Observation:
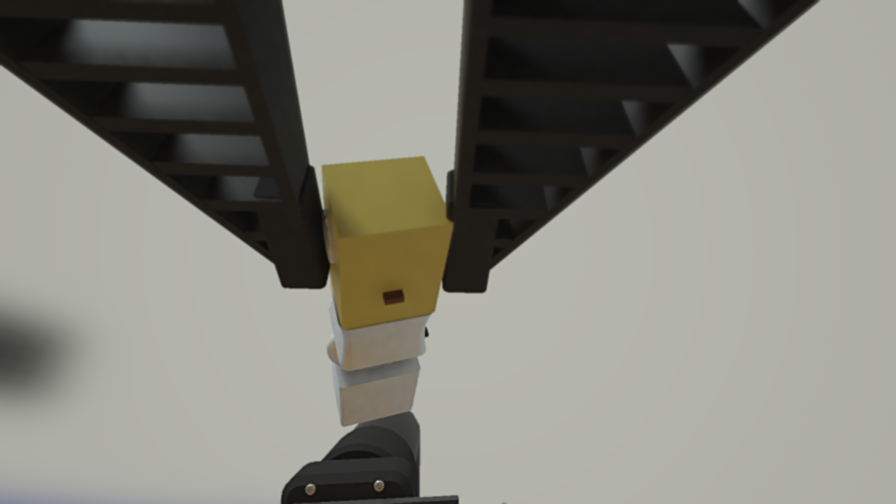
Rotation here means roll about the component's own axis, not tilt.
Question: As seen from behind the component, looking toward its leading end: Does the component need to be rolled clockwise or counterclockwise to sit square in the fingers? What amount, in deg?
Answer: 18 degrees clockwise

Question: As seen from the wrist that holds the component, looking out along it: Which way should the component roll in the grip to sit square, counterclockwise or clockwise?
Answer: clockwise

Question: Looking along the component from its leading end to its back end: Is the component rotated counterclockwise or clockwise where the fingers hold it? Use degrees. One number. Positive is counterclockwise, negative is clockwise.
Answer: -18

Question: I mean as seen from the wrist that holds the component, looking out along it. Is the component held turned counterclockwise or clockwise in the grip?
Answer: counterclockwise
